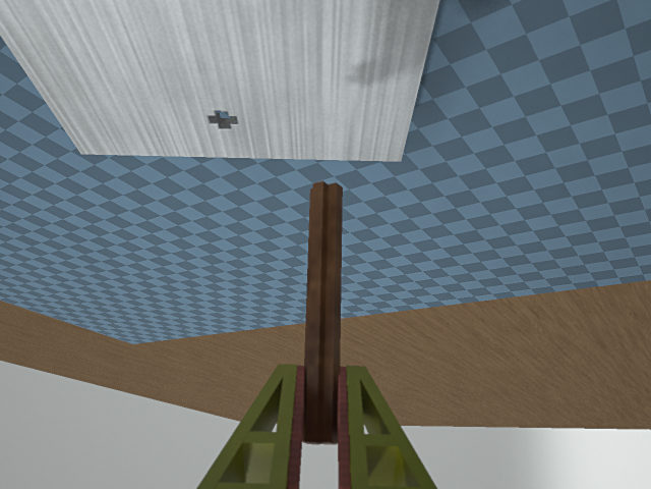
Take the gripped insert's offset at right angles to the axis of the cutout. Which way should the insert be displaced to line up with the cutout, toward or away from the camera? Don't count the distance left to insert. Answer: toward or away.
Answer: away
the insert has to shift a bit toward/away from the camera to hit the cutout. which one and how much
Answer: away, 14.5 mm
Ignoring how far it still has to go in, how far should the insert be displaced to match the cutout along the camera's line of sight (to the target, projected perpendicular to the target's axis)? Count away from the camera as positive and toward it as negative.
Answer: +14.5 mm
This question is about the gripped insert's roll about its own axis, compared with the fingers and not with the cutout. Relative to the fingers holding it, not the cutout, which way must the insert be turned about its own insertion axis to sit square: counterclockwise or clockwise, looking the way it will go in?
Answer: Clockwise
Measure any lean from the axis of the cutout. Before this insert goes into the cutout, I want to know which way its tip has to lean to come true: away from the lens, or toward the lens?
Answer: Away from the lens
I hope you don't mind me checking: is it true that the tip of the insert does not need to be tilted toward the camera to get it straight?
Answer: Yes
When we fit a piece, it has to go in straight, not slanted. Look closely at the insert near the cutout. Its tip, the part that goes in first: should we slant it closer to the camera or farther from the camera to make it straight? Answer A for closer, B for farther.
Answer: B
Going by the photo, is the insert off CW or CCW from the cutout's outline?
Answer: It's off 32° CCW.
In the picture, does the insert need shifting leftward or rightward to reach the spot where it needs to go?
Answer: It needs shifting leftward.
